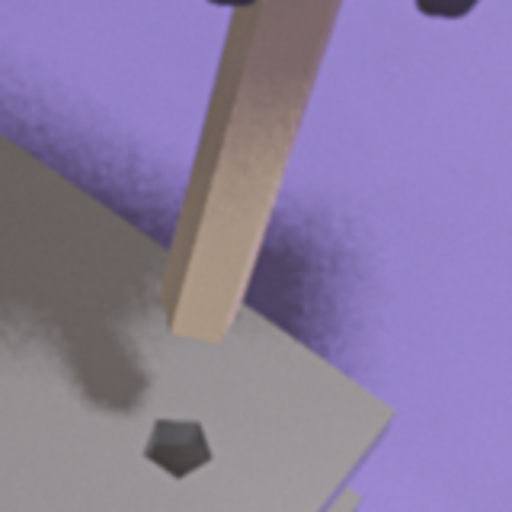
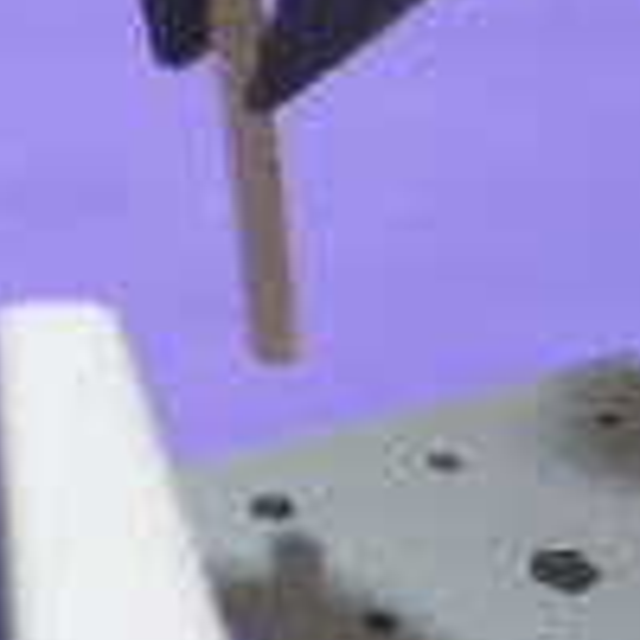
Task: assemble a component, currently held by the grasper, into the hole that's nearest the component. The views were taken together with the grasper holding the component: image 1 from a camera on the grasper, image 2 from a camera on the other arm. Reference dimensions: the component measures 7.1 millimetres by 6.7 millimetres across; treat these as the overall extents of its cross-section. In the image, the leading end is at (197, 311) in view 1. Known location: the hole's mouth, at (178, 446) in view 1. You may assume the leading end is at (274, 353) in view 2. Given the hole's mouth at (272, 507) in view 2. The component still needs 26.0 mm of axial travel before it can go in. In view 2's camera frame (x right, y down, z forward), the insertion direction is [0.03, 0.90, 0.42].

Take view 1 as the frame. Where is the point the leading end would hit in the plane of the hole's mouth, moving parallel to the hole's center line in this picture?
(184, 440)
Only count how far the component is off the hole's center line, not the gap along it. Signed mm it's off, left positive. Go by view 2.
0.9 mm
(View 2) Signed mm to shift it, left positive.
-0.9 mm
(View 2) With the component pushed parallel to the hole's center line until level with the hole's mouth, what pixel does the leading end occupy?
(266, 509)
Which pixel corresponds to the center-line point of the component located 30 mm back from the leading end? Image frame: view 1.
(269, 72)
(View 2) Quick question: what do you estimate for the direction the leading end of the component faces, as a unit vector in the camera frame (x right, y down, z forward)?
[0.17, 0.89, 0.42]
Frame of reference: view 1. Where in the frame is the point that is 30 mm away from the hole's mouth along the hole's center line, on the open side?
(193, 293)
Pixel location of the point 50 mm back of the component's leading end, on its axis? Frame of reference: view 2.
(238, 25)
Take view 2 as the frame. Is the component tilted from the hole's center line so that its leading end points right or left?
right
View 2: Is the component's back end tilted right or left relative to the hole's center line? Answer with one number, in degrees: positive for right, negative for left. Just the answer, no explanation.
-8
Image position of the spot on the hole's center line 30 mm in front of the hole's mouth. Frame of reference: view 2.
(282, 327)
